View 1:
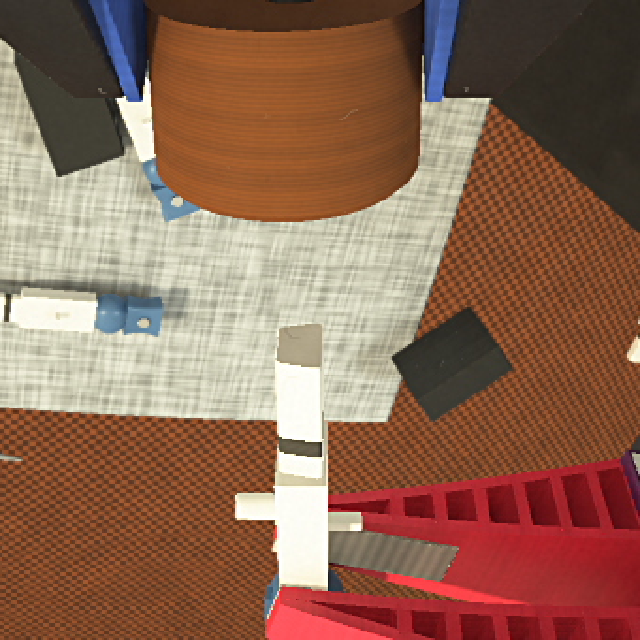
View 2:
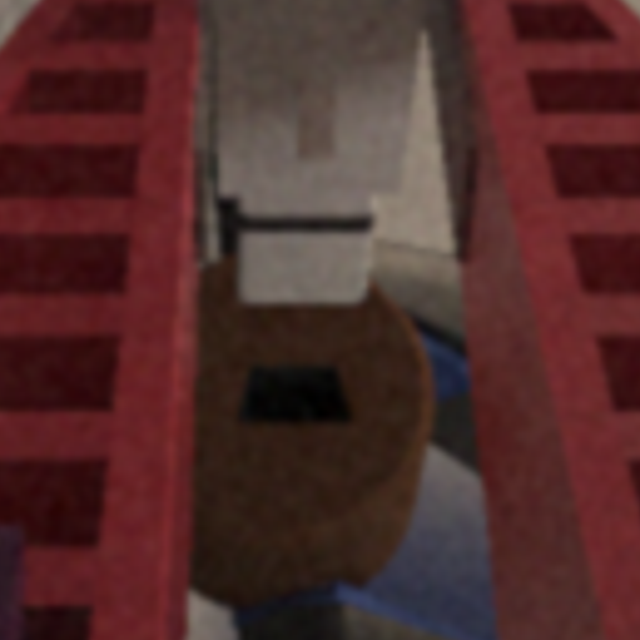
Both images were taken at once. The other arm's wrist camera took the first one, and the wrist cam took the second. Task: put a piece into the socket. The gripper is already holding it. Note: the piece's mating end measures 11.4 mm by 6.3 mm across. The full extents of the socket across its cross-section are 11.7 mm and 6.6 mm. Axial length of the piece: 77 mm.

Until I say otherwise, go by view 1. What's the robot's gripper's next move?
It's lined up and straight, so push it straight in.
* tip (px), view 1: (299, 344)
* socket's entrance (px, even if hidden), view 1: (294, 171)
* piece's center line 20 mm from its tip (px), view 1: (301, 454)
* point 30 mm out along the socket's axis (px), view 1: (299, 367)
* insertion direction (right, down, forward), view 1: [0.00, -0.92, -0.39]
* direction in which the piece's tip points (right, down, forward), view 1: [0.00, -0.92, -0.39]
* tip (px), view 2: (301, 272)
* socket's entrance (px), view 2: (294, 393)
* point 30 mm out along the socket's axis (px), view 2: (301, 250)
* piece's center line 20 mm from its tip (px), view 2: (308, 154)
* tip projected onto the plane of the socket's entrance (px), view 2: (294, 394)
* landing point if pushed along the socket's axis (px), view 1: (295, 171)
